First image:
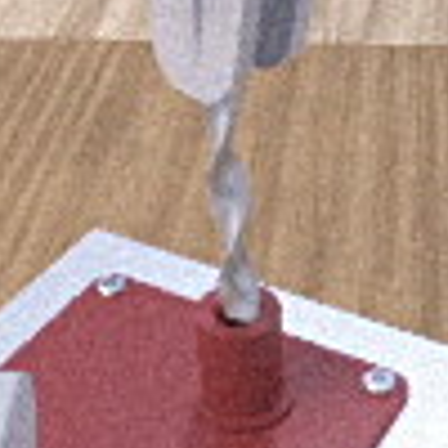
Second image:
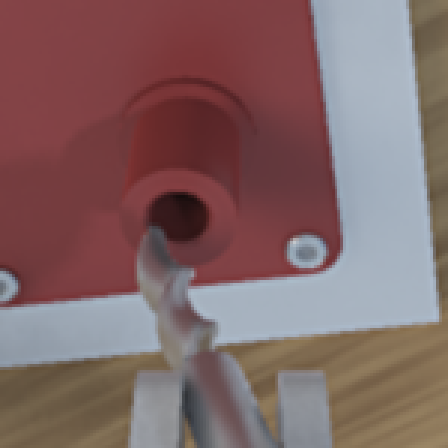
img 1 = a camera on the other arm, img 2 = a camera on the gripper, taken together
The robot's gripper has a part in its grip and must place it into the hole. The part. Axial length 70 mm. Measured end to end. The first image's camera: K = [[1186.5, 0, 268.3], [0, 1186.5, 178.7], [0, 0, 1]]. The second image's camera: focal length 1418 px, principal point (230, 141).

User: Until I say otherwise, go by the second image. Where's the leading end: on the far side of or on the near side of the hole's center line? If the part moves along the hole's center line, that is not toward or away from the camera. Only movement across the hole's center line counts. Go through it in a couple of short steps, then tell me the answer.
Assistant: The second image: leading end at (155, 251), hole at (179, 219)
The first image: leading end at (240, 315), hole at (237, 309)
Let g be the gap along the axis, d the offset away from the second image's camera, and s the offset to the right in the second image
s ≈ -2.5 mm
In the second image it looks 4.2 mm out along the axis: 0.57 g + 0.83 d + 0.01 s = 4.2
In the first image it looks -0.9 mm out along the axis: 0.77 g - 0.48 d + 0.42 s = -0.9
Solving: g = 2.4 mm, d = 3.5 mm
Answer: far side
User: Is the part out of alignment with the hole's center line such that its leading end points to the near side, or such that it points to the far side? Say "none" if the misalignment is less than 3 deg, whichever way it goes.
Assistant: far side
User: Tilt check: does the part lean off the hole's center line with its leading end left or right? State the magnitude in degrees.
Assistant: 11 deg left
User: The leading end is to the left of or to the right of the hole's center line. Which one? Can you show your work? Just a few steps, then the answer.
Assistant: Leading end at (155, 251), hole at (179, 219)
Gap along the axis ≈ 2.4 mm
Pushed straight in, it lands at (156, 240)
Its miss has a component of 19.6 px left
Scale that way ≈ 7.84 px/mm
Offset = 19.6 / 7.84 = 2.5 mm
Answer: left
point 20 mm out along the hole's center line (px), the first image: (232, 214)
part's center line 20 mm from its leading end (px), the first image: (227, 200)
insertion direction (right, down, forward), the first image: [0.03, 0.83, 0.55]
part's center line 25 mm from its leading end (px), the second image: (187, 327)
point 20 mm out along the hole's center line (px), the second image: (168, 318)
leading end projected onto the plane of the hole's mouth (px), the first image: (241, 326)
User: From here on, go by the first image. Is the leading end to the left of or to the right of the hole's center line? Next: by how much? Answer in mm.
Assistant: 0.4 mm right
